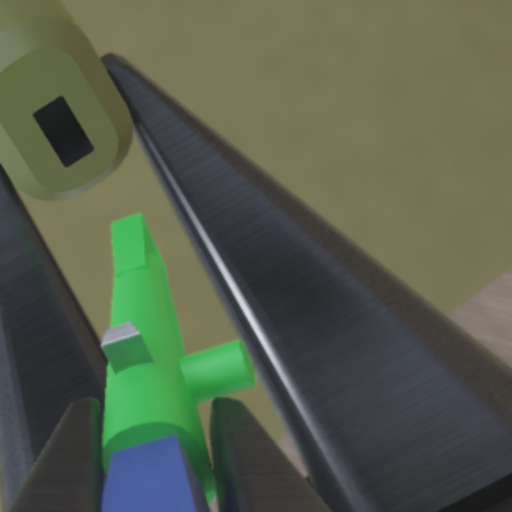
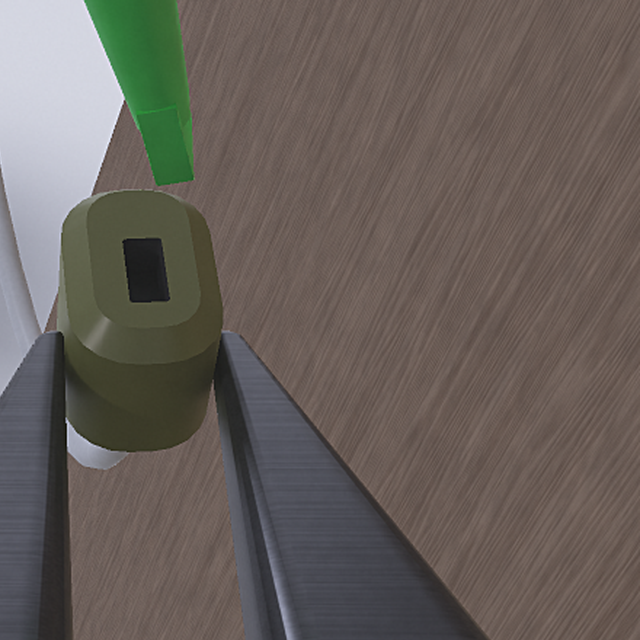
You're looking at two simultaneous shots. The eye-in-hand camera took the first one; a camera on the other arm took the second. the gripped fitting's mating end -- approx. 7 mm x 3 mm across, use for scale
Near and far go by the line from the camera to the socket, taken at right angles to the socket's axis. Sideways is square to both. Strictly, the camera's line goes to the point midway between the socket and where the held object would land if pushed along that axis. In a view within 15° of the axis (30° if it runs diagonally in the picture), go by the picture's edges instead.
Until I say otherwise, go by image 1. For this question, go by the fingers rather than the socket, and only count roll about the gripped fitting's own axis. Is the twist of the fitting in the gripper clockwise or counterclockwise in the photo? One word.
counterclockwise
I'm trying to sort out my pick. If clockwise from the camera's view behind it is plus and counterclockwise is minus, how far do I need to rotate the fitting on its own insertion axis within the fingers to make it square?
22°
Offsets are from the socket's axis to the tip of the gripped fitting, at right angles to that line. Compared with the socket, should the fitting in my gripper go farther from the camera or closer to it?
It should go closer to the camera.
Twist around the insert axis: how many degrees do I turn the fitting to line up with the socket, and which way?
5°, counterclockwise
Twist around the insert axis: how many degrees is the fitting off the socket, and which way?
5°, clockwise
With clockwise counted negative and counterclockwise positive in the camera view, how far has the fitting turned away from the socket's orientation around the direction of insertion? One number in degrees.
-5°
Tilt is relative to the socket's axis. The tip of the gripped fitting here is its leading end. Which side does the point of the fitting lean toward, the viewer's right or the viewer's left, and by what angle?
The viewer's right, 16°
